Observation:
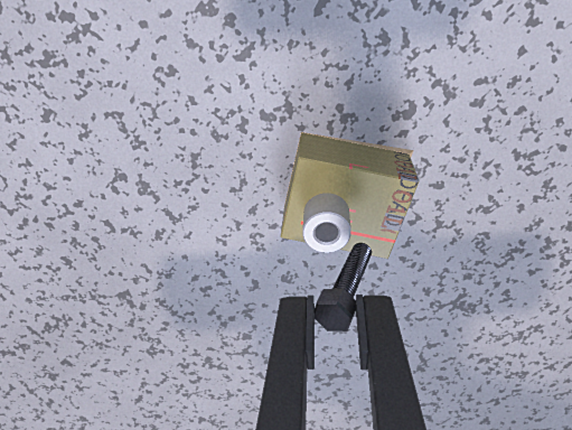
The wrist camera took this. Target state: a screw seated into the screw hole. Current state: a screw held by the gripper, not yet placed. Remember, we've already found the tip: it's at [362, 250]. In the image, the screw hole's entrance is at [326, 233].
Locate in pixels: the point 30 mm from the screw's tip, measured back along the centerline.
[332, 315]
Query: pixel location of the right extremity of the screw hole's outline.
[338, 232]
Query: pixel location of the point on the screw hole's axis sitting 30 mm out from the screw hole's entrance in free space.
[327, 301]
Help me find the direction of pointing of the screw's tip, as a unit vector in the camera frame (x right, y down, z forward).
[0.40, -0.51, 0.76]
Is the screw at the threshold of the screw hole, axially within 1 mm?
yes
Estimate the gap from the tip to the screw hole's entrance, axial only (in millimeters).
1.0 mm
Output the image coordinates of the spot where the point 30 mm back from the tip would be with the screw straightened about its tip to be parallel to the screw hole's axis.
[370, 321]
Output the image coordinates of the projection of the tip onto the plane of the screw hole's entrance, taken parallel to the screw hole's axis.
[361, 248]
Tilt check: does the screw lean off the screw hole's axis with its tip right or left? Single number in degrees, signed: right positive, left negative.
17
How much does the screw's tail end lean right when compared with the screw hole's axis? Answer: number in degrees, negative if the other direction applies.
-17
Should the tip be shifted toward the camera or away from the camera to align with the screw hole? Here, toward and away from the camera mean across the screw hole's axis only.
toward
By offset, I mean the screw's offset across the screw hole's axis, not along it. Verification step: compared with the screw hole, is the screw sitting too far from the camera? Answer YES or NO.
YES
